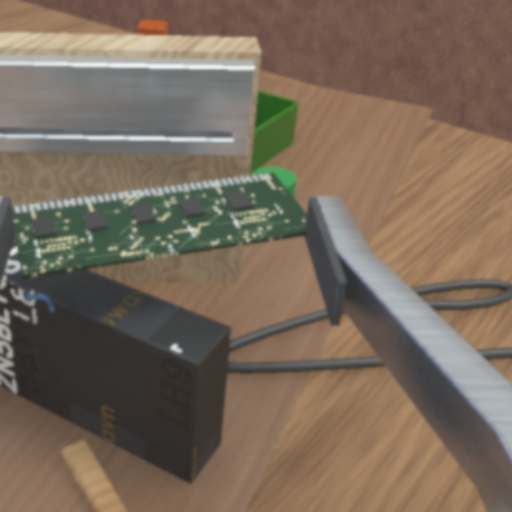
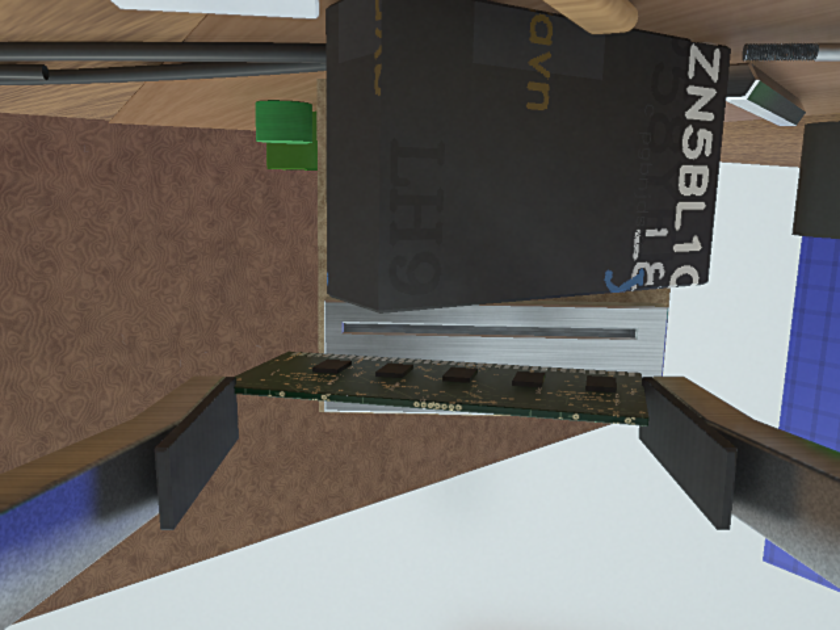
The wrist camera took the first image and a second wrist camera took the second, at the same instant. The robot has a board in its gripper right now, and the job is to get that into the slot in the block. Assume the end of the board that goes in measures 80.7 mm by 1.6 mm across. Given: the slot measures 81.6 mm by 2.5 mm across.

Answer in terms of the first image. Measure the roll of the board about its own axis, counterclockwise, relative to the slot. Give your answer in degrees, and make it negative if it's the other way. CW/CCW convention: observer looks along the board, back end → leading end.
1

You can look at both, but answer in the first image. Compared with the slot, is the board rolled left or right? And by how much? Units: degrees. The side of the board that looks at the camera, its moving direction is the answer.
Left, 1°

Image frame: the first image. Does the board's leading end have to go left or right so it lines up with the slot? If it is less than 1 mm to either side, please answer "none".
Left

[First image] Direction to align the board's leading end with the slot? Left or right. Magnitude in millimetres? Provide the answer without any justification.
Left, 11.9 mm

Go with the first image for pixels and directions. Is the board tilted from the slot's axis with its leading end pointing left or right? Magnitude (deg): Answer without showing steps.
Left, 15°

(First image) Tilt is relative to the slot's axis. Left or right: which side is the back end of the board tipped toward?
Right
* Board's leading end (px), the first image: (146, 190)
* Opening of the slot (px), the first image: (113, 134)
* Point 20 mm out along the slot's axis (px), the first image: (110, 160)
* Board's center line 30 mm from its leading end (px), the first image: (173, 246)
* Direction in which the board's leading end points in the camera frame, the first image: [-0.25, -0.53, 0.81]
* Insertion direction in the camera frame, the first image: [0.00, -0.53, 0.85]
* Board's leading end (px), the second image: (453, 364)
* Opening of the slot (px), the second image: (490, 330)
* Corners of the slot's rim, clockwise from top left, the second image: (347, 323), (632, 329), (631, 338), (347, 332)
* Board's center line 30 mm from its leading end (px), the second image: (420, 399)
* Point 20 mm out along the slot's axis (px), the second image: (497, 346)
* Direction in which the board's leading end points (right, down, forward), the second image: [0.25, -0.16, 0.95]
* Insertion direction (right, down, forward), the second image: [0.00, -0.19, 0.98]
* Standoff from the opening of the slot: 39.1 mm
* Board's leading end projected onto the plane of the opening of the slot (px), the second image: (447, 329)
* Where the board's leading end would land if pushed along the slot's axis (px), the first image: (148, 135)
